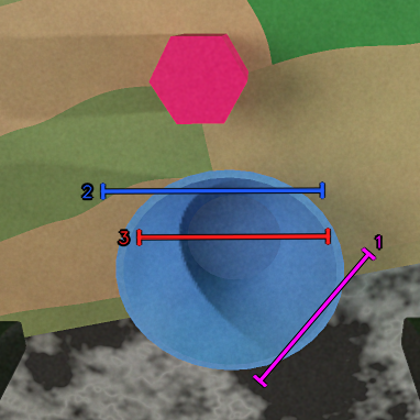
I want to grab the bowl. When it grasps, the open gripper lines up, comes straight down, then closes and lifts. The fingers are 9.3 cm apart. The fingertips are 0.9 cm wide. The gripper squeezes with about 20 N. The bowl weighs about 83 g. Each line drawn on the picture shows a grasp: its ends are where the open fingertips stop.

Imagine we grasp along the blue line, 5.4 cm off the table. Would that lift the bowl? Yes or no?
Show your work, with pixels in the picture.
Open fingertips: (102, 191) and (322, 190)
Way in: clear.
Between the pads: nothing. They close 0.6 cm short of it.
Answer: No
